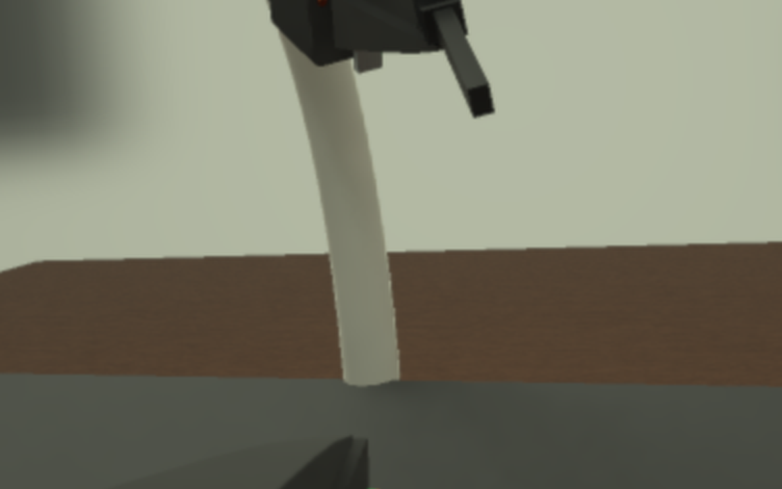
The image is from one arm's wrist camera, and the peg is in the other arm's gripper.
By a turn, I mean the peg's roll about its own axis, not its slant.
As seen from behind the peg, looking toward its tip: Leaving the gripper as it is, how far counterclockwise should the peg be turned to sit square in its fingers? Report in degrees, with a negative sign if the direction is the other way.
11.0
